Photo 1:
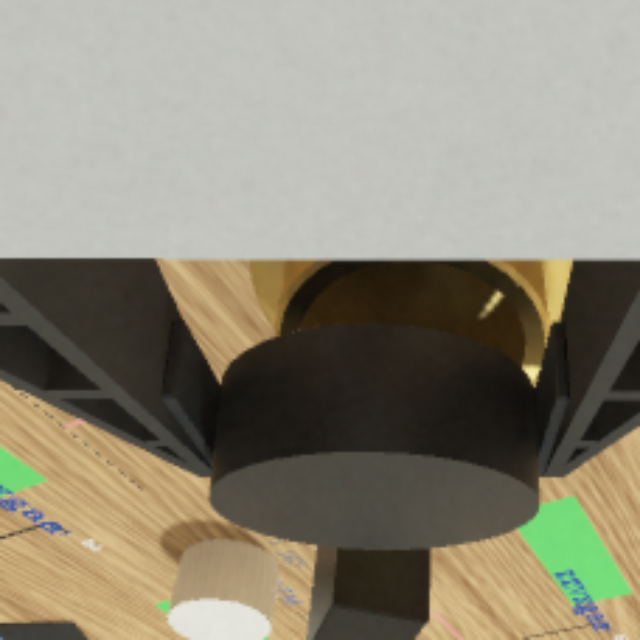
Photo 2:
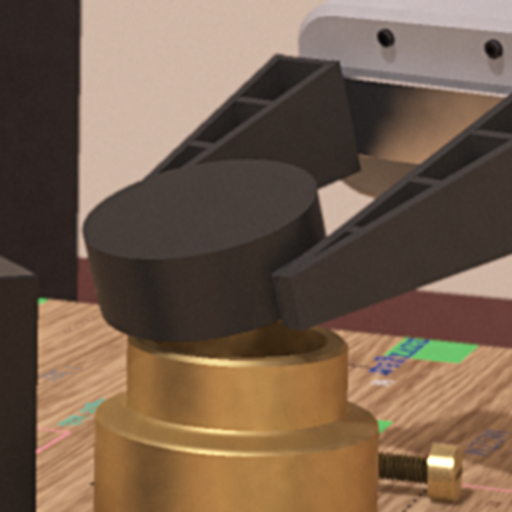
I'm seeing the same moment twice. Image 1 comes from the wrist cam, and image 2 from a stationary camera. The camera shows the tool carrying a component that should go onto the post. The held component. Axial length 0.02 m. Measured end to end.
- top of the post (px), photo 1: (412, 350)
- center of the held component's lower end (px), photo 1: (379, 399)
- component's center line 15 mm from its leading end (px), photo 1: (377, 479)
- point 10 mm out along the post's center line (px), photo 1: (411, 390)
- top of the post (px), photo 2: (237, 336)
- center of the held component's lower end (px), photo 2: (215, 287)
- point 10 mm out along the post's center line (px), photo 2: (238, 293)
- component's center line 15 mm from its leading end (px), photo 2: (203, 228)
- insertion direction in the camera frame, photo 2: [-0.01, 1.00, 0.07]
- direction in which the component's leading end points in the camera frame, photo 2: [0.23, 0.94, 0.26]
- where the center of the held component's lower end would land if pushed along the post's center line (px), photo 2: (215, 333)
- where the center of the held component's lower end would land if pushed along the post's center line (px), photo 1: (382, 356)
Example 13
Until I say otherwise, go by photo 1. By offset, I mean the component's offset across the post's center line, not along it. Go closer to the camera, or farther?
Closer.
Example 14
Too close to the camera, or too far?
Too far.
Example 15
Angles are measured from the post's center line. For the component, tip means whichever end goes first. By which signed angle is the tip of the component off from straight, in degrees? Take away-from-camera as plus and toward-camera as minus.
-18°
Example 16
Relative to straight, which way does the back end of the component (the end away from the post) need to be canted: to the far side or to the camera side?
Camera side
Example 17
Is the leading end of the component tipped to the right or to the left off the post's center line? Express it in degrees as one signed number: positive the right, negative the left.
-1
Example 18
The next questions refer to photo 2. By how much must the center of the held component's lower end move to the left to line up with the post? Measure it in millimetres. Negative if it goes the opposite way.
-5.1
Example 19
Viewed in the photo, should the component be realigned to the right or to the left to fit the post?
Right
